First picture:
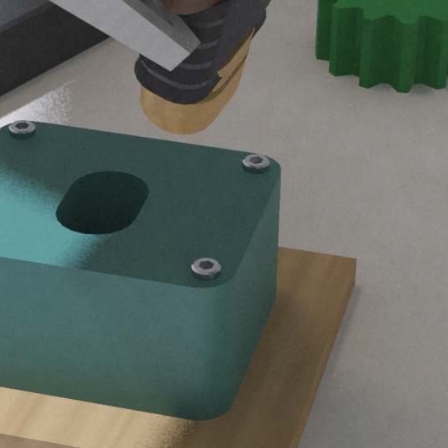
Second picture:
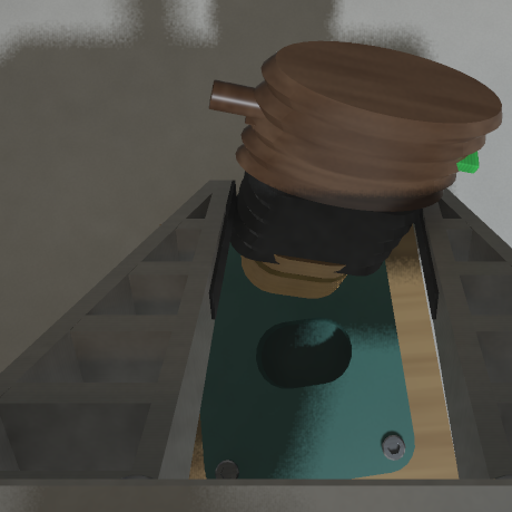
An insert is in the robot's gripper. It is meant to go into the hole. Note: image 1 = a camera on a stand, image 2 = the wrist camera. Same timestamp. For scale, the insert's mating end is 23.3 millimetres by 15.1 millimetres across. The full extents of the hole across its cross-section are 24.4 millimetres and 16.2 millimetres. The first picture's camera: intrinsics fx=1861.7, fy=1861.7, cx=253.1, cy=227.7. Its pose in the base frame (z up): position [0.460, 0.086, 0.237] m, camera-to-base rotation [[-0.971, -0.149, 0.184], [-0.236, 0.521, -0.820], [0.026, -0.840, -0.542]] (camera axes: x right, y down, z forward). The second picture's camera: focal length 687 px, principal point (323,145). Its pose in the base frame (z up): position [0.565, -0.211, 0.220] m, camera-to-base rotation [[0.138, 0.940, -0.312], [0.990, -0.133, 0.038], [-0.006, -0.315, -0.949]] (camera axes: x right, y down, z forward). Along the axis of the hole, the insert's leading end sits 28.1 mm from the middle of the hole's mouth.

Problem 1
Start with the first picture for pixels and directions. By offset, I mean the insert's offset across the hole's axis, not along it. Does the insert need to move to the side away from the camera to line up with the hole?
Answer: Yes
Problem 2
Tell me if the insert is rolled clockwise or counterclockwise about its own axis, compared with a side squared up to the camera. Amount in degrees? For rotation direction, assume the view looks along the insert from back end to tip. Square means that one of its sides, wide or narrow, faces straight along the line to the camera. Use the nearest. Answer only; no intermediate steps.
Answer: 19° clockwise
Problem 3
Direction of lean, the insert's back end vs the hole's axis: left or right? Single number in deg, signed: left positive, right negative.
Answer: -8
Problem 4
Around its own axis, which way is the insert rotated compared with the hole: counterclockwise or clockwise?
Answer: clockwise
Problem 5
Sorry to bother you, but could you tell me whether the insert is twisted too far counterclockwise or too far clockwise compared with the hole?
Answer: Clockwise
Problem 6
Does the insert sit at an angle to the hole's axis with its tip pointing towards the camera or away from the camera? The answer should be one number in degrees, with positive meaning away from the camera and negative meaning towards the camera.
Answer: +21
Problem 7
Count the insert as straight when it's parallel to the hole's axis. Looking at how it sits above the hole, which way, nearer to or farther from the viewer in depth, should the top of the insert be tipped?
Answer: Away from the viewer
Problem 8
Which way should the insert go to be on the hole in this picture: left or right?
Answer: left
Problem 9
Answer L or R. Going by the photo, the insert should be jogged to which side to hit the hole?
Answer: L
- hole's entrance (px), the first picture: (102,201)
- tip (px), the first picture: (189,92)
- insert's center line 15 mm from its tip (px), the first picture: (201,40)
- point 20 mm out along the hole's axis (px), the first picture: (101,114)
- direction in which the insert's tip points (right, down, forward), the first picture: [-0.18, 0.58, 0.79]
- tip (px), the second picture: (292,265)
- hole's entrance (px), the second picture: (304,352)
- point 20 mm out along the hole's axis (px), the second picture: (301,350)
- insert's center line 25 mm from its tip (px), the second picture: (321,211)
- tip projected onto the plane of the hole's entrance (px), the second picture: (297,281)
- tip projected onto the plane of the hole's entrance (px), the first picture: (188,216)
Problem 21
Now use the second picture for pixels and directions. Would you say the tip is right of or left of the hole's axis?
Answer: left
